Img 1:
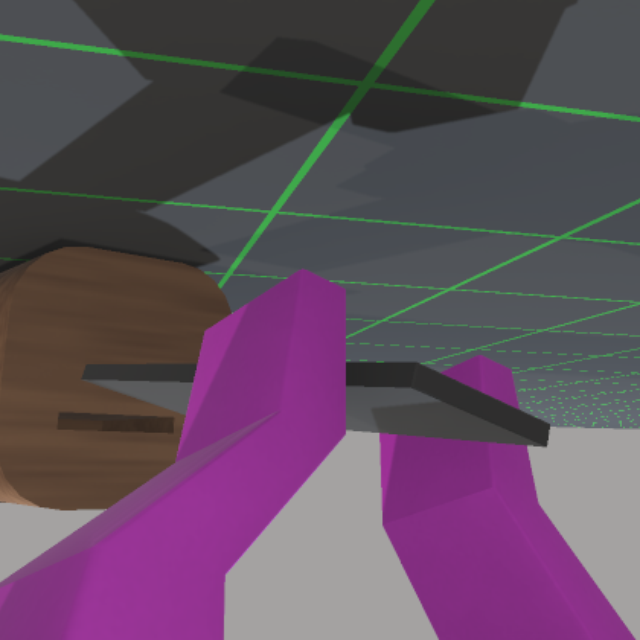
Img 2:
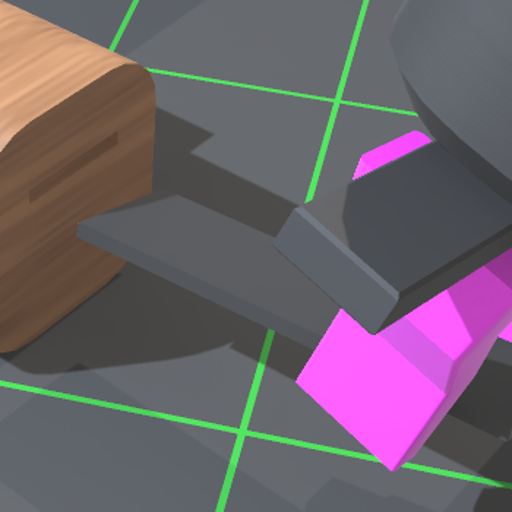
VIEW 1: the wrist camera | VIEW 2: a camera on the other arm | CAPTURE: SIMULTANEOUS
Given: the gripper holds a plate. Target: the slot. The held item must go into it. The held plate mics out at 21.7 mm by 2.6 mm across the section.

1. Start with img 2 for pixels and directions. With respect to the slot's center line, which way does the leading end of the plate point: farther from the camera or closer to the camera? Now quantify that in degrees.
Farther, 2.9°
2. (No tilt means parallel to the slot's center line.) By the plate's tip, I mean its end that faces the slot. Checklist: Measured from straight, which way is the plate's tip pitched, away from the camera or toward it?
The tip is pitched 2.9° away from the camera.
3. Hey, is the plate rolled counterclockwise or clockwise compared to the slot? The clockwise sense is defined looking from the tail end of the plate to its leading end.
Clockwise
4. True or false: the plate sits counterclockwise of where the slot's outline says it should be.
False.
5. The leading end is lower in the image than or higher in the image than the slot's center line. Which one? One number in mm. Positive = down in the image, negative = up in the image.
3
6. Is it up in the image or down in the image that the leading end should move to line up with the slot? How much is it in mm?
Up, 3 mm
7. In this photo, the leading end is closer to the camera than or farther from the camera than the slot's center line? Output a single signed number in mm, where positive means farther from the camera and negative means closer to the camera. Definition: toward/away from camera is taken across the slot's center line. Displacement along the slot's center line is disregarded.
4
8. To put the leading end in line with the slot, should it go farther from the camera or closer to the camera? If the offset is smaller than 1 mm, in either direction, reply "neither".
Closer
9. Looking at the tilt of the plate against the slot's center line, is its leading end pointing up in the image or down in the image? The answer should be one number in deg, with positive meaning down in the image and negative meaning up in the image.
2.4
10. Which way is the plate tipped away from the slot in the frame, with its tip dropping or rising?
dropping
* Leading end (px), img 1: (140,391)
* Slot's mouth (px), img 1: (118,423)
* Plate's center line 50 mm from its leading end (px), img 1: (327,400)
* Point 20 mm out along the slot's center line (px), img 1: (174,420)
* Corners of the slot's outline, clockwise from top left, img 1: (58,411), (174,417), (173,433), (57,429)
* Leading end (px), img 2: (120,211)
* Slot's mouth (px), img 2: (74,166)
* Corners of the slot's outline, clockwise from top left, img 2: (29,190), (118,130), (117,144), (29,205)
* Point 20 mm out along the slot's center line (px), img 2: (172,217)
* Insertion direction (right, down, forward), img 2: [-0.78, -0.39, 0.48]
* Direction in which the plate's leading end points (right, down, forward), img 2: [-0.78, -0.34, 0.53]
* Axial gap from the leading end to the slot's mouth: 9 mm
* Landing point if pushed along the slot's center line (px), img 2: (77,189)
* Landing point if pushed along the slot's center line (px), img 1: (116,394)
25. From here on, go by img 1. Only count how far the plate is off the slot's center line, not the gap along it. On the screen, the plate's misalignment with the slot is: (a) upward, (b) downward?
(a) upward
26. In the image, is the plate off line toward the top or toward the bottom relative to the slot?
Toward the top
